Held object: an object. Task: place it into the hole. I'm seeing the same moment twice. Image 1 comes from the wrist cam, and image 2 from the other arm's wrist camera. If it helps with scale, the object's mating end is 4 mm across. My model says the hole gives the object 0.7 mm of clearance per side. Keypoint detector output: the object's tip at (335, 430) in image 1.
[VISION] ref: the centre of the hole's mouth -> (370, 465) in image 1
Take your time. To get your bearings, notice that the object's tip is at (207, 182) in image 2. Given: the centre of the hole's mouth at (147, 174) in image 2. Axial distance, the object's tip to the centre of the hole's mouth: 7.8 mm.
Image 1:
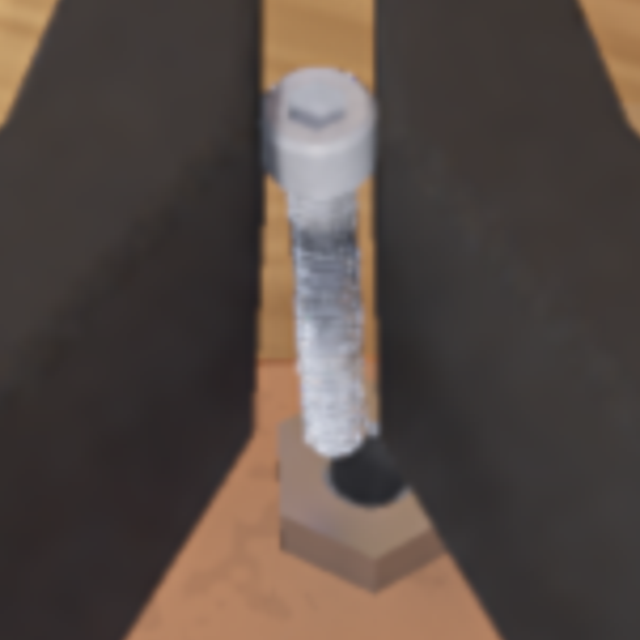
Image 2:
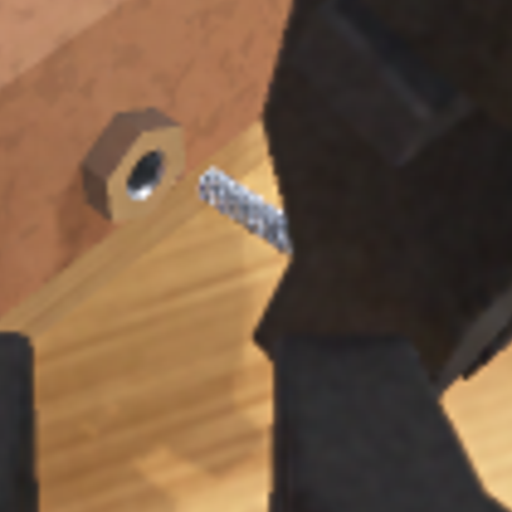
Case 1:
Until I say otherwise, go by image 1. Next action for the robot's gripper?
Tilt the object's tail end 2° to the right, pivoting on its tip. Shift the object 2.3 mm to the right and 2.4 mm away from the viewer. Then push it straight in.
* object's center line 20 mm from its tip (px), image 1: (324, 233)
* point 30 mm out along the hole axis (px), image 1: (378, 175)
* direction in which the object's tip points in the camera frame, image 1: [0.04, 0.67, 0.74]
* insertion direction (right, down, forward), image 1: [0.01, 0.67, 0.74]
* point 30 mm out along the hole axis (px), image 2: (335, 310)
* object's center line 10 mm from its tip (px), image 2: (272, 225)
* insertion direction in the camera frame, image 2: [-0.69, -0.57, 0.45]
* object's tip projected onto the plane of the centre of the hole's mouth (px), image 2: (160, 149)
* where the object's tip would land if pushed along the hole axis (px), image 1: (334, 496)
